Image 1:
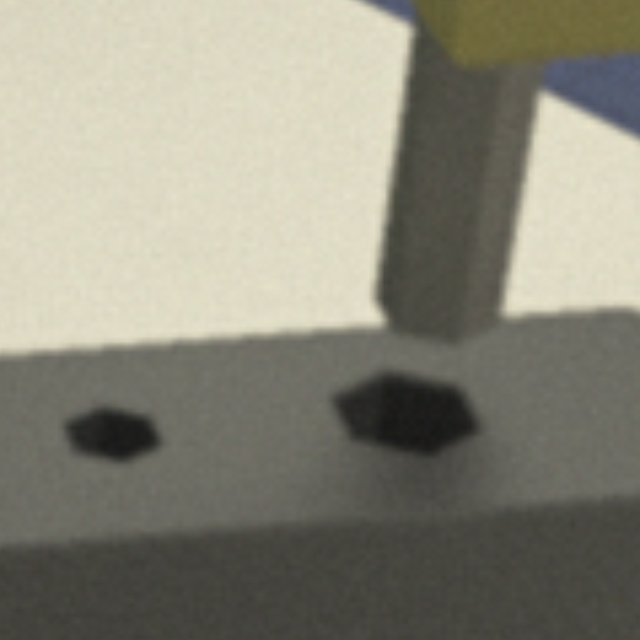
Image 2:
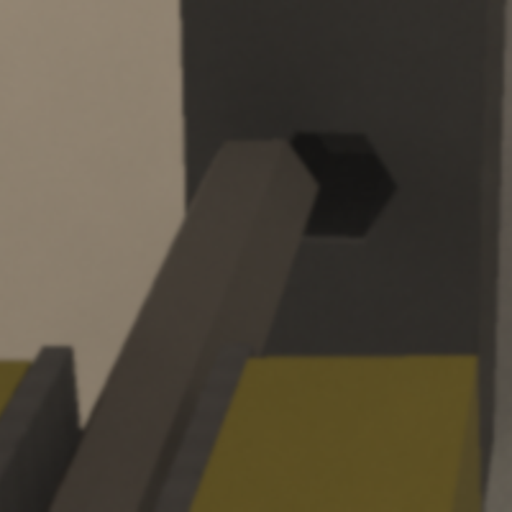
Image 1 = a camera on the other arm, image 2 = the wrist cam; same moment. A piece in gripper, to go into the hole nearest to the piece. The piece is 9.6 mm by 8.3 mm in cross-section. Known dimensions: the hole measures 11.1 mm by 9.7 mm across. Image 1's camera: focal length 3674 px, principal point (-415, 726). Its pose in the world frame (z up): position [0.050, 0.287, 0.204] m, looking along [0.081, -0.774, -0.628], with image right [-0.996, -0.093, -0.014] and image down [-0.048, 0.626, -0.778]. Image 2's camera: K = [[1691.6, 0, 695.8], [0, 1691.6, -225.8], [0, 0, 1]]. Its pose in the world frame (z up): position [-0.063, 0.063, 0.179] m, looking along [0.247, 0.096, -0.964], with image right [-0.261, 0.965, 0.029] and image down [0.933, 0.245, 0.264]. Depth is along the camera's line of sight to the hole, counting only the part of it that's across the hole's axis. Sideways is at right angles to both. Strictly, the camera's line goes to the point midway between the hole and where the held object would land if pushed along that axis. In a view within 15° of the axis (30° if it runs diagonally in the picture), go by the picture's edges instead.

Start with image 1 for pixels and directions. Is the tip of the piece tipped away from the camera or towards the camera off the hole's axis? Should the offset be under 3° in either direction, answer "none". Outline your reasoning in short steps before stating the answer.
Tip at (436, 310)
10 mm back along its center line: (454, 194)
If it were straight, that would be at (454, 193)
The difference has a component of 0.9 px towards the camera
At about 6.99 px/mm, that's 0.9 / 6.99 = 0.1 mm
Its tail end leans asin(0.1 / 10) = 1° that way, so its tip points away from the camera
Answer: none

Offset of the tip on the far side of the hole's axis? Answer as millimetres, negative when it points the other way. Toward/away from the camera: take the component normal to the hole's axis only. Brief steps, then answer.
Image 1: tip at (436, 310), hole at (405, 411)
Image 2: tip at (258, 187), hole at (329, 187)
Let g be the gap along the axis, d the offset away from image 1's camera, and s the offset to the right in image 1
s ≈ 1.1 mm
In image 1 it looks 7.7 mm out along the axis: 0.84 g + 0.55 d = 7.7
In image 2 it looks -5.4 mm across the axis (right is positive): -1.0 d + 0.06 s = -5.4
Solving: g = 5.6 mm, d = 5.5 mm
Answer: 5.5

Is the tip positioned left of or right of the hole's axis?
Right

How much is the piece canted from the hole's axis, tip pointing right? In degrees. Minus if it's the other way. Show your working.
Tip at (436, 310)
10 mm back along its center line: (454, 194)
If it were straight, that would be at (454, 193)
The difference has a component of 0.6 px right
At about 14.1 px/mm, that's 0.6 / 14.1 = 0.0 mm
Its tail end leans asin(0.0 / 10) = 0° that way
Answer: 0

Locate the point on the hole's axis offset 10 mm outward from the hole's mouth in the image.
(423, 296)

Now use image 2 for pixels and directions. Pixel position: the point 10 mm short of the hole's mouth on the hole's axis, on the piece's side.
(307, 251)

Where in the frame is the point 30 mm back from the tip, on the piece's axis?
(160, 424)

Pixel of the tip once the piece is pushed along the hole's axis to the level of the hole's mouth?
(273, 153)

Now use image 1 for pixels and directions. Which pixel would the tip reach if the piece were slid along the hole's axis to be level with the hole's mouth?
(426, 373)
